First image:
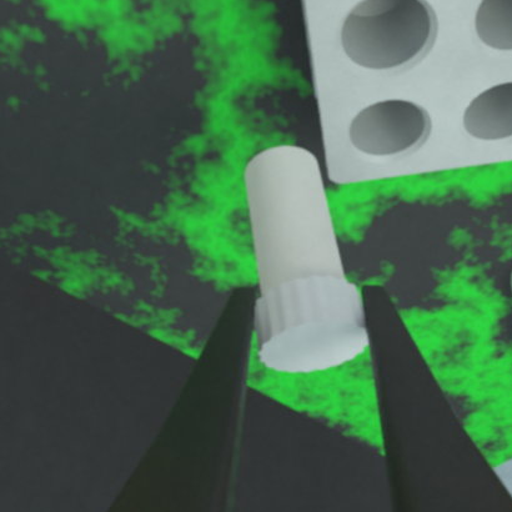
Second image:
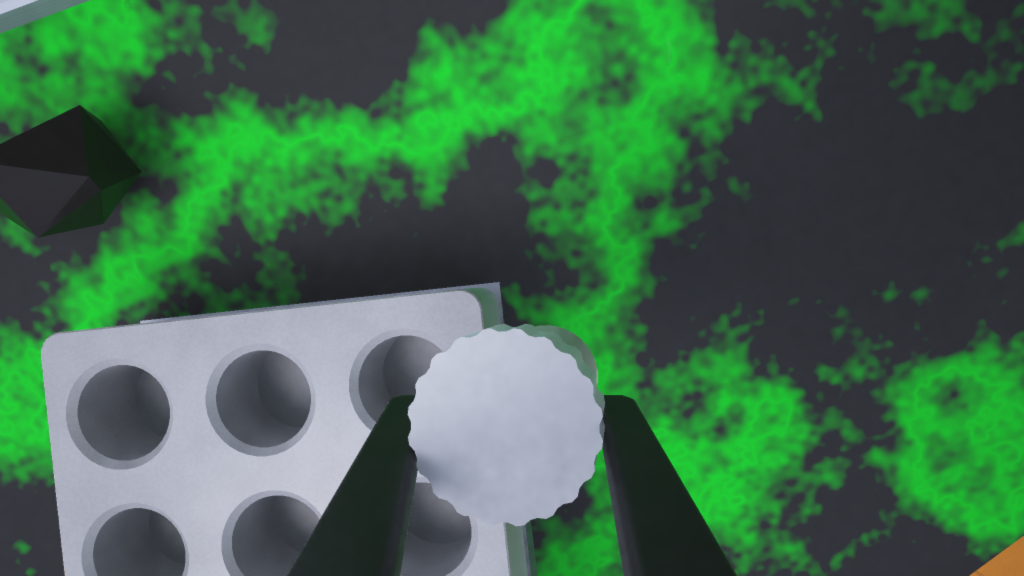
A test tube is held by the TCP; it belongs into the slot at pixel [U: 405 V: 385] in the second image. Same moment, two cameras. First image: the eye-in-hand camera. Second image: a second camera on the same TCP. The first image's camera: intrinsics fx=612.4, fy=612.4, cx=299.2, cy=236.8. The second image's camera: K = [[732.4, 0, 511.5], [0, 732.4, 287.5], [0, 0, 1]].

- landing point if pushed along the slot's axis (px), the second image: [547, 370]
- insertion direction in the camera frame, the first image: [-0.07, -0.81, 0.58]
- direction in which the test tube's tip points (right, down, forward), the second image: [0.15, 0.00, 0.99]
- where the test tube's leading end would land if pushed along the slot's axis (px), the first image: [279, 148]
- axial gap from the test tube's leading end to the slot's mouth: 10.2 mm
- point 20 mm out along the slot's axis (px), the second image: [387, 397]
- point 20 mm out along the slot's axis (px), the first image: [397, 175]
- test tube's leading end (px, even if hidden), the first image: [281, 170]
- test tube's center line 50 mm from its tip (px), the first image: [304, 294]
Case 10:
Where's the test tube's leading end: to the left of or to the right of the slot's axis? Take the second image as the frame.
right
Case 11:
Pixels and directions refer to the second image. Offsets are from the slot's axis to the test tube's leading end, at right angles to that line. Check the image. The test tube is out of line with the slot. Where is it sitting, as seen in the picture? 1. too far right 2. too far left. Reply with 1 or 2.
1
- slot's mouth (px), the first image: [387, 133]
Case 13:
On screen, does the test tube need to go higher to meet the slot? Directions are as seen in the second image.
No
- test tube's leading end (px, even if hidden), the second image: [546, 375]
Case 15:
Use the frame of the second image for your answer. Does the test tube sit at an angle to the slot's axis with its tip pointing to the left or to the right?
right
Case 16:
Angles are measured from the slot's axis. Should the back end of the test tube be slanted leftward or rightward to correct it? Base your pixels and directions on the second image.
It should be slanted rightward.
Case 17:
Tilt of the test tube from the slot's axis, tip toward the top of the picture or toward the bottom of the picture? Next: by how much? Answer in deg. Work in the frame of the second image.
0°
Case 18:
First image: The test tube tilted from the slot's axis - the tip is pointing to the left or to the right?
left
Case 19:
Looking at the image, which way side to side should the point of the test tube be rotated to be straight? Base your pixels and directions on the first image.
Right
